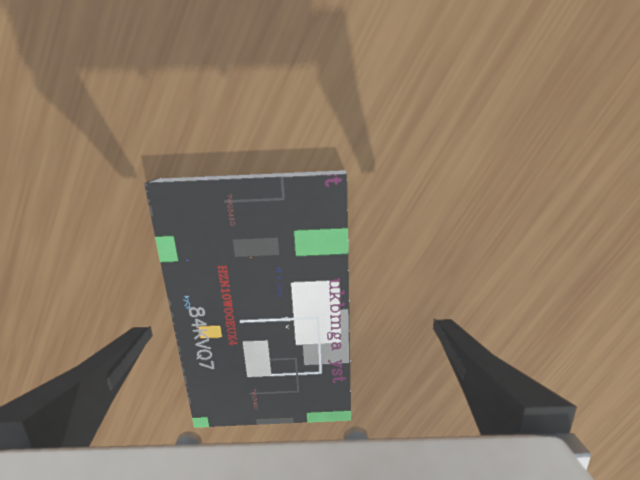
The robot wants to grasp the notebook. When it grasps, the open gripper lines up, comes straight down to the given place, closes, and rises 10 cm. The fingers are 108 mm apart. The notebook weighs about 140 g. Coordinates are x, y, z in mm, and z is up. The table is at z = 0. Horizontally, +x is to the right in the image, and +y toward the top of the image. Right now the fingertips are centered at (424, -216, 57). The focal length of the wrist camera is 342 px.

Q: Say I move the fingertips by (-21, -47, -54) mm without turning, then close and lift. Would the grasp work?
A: Yes
